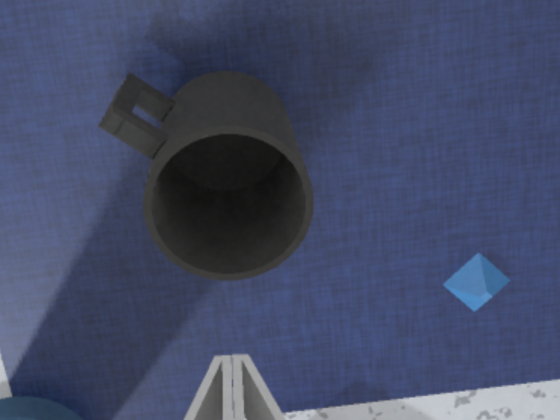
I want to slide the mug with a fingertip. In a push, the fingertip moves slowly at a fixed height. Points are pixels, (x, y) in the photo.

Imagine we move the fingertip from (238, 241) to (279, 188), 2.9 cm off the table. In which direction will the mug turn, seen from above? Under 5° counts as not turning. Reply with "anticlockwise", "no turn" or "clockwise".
anticlockwise
